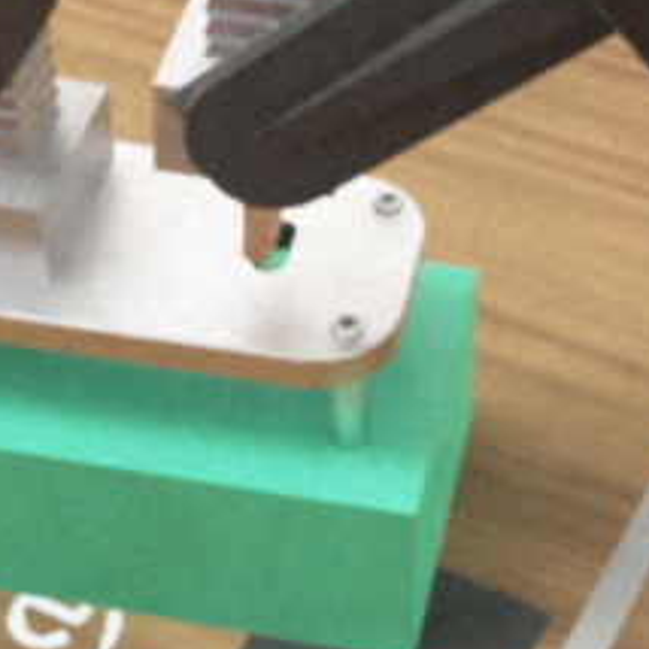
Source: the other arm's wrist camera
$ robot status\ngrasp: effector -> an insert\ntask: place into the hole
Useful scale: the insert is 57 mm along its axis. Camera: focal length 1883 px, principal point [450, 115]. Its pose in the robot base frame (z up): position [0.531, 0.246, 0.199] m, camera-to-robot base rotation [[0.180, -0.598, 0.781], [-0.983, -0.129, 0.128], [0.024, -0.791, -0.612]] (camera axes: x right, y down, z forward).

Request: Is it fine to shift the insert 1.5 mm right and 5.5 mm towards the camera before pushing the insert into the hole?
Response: No. That move goes the wrong way. Swing the insert's top 4.2 degrees left, pivoting on its leading end. Roll it 3.0 degrees clockwise, as seen from its top. Move the insert 1.5 mm right and 5.5 mm away from the camera. Then slide it straight in.
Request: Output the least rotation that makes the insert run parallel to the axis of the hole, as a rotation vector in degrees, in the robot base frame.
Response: [-4, -2, 0]
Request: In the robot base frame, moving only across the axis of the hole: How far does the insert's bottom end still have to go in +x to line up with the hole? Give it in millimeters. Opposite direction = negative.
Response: 5.7
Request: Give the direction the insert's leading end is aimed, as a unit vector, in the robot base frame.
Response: [-0.04, 0.07, -1.00]
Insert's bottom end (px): [261, 240]
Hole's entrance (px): [274, 245]
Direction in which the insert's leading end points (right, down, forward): [-0.09, 0.80, 0.59]
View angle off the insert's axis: 49.7 degrees
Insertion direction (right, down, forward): [-0.02, 0.79, 0.61]
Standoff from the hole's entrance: 5.7 mm
